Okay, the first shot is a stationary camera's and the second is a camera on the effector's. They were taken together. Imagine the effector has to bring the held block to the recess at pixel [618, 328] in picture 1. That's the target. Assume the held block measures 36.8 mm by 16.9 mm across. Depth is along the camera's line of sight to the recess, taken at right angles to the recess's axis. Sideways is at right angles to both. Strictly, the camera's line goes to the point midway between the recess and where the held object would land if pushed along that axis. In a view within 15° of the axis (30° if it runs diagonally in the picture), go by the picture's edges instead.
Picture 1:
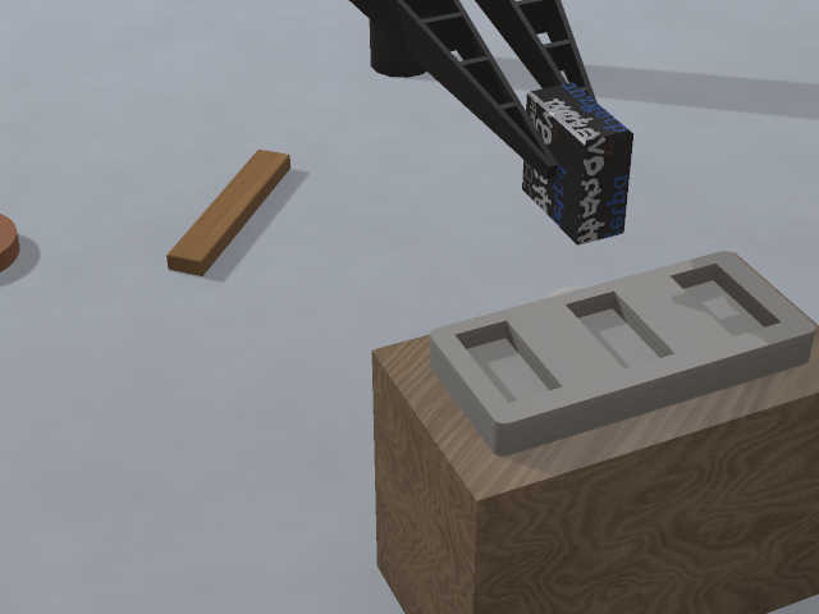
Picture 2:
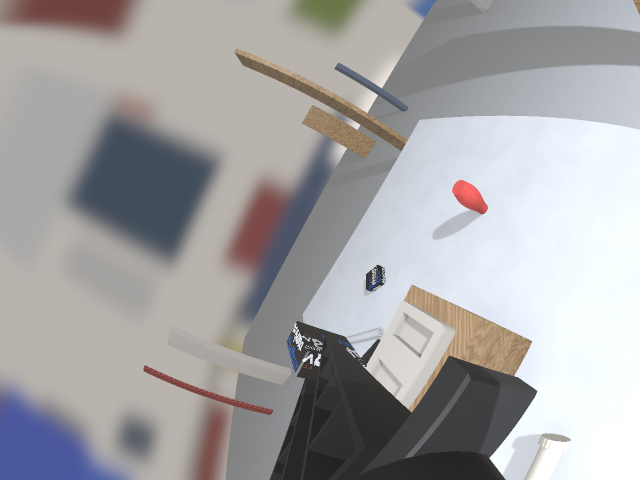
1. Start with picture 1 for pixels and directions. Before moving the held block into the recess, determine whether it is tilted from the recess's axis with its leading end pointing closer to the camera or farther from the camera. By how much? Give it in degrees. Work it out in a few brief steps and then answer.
If it were straight, the held block would be seen about 58° from end-on
It's seen about 58° from end-on
Its tail end leans 58 - 58 = 0°
So: 0 degrees
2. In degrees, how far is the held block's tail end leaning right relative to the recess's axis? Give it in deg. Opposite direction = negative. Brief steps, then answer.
Leading end at (571, 213)
30 mm back along its center line: (577, 131)
If it were straight, that would be at (577, 131)
The difference has a component of 0.0 px right
At about 3.23 px/mm, that's 0.0 / 3.23 = 0.0 mm
Its tail end leans asin(0.0 / 30) = 0° that way
So: 0
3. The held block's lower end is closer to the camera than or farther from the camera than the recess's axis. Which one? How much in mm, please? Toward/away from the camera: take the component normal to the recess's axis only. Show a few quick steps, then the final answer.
Picture 1: leading end at (571, 213), recess at (618, 328)
Picture 2: leading end at (350, 361), recess at (383, 380)
Let g be the gap along the axis, d the offset away from picture 1's camera, and s the offset to the right in picture 1
s ≈ -18.8 mm
In picture 1 it looks 35.5 mm out along the axis: 0.81 g + 0.59 d + 0.01 s = 35.5
In picture 2 it looks -8.4 mm across the axis (down is positive): 0.88 d + 0.47 s = -8.4
Solving: g = 43.7 mm, d = 0.5 mm
So: Farther, 0.5 mm
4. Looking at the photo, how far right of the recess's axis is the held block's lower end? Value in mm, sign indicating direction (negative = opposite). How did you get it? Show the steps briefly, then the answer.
Leading end at (571, 213), recess at (618, 328)
Gap along the axis ≈ 44.1 mm
Pushed straight in, it lands at (563, 322)
Its miss has a component of 55.6 px left
Scale that way ≈ 2.96 px/mm
Offset = 55.6 / 2.96 = 18.8 mm
So: -18.8
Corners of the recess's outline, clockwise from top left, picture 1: (565, 304), (614, 291), (675, 353), (624, 368)
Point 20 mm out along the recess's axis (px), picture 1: (623, 280)
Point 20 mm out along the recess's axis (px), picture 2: (362, 377)
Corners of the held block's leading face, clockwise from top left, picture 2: (346, 338), (366, 366), (354, 386), (336, 356)
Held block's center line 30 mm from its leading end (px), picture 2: (307, 349)
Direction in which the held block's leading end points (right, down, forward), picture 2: [0.87, 0.41, 0.27]
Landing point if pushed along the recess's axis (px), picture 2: (400, 371)
